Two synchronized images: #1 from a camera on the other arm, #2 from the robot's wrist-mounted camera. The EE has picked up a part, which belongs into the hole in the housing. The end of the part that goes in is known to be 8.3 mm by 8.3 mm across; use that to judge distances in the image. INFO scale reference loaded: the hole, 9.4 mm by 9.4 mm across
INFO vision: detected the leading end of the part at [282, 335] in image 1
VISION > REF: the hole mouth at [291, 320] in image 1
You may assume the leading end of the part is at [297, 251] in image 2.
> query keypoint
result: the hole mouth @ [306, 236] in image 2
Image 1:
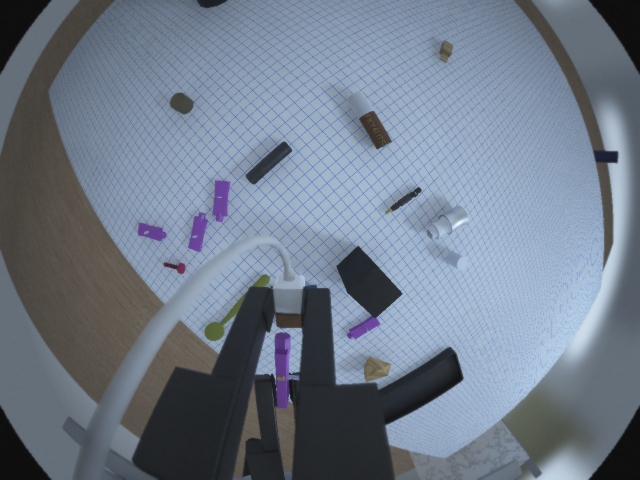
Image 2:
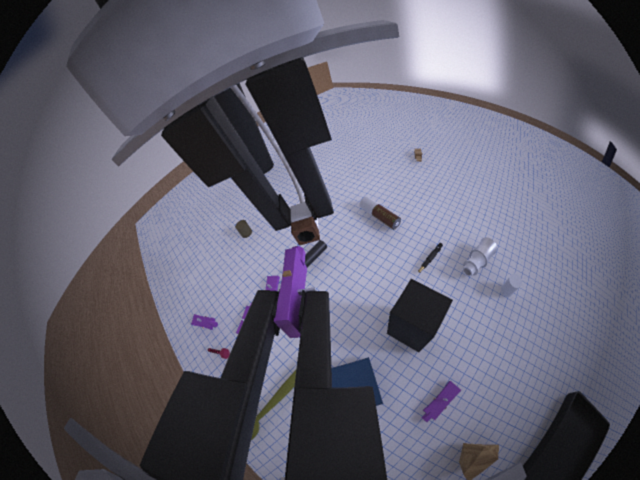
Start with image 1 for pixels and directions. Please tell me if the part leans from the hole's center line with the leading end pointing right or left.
right

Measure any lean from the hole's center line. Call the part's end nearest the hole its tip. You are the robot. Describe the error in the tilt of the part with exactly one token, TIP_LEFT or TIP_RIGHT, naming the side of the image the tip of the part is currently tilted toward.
TIP_RIGHT

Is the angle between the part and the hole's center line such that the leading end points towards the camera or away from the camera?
away

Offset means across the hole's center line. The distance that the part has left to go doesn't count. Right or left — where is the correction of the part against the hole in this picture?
Right

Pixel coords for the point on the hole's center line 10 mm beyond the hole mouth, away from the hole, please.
[292, 335]

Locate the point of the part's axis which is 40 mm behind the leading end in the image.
[283, 389]

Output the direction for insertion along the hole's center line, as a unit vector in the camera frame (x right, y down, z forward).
[0.00, -0.97, -0.25]

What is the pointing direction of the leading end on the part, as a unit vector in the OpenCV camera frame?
[0.06, -1.00, -0.05]

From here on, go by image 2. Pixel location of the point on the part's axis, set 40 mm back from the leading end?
[290, 313]

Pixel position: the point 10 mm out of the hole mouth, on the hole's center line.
[307, 250]

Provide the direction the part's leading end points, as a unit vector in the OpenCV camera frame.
[0.01, -0.66, 0.75]

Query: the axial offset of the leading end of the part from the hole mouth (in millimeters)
9.7 mm

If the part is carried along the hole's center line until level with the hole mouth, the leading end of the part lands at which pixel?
[296, 237]

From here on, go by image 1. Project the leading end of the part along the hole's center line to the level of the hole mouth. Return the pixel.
[281, 321]
